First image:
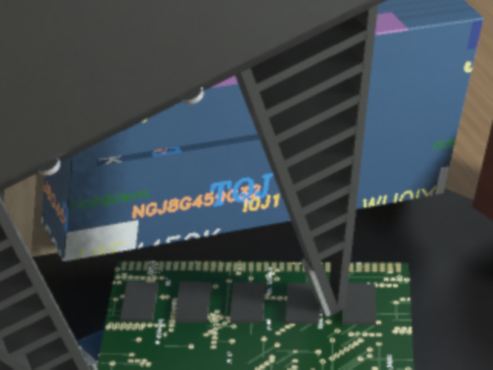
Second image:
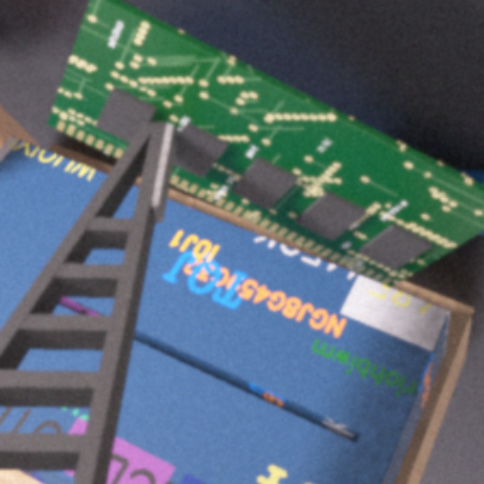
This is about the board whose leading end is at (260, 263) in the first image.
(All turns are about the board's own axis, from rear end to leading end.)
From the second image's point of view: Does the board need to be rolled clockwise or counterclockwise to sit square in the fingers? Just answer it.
Counterclockwise
